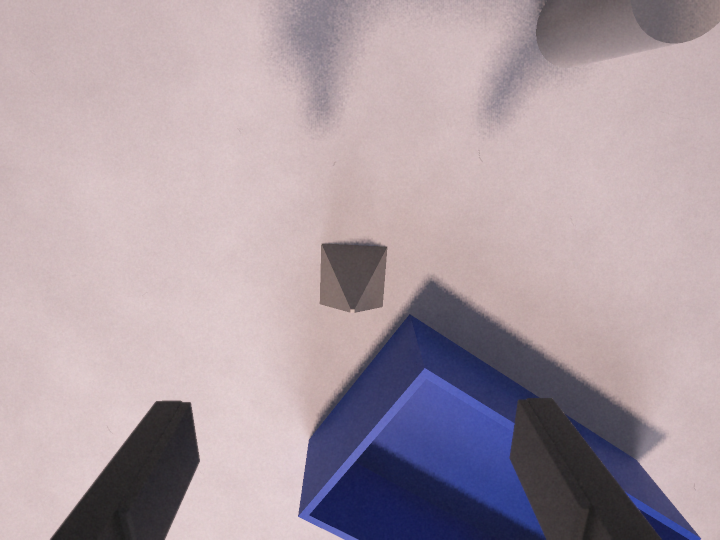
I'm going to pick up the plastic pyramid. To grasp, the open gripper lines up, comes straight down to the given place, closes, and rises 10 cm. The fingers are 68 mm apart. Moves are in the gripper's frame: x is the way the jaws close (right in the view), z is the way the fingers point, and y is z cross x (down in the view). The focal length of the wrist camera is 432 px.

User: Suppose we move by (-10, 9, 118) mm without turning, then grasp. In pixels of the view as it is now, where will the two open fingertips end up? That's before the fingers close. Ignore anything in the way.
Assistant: (263, 278) and (405, 277)

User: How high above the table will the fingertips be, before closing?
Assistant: 26 mm

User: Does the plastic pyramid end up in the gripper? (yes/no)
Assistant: yes

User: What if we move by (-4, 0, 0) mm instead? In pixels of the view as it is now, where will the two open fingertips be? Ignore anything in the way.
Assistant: (178, 431) and (495, 428)

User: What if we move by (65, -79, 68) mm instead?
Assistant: (457, 63) and (680, 63)
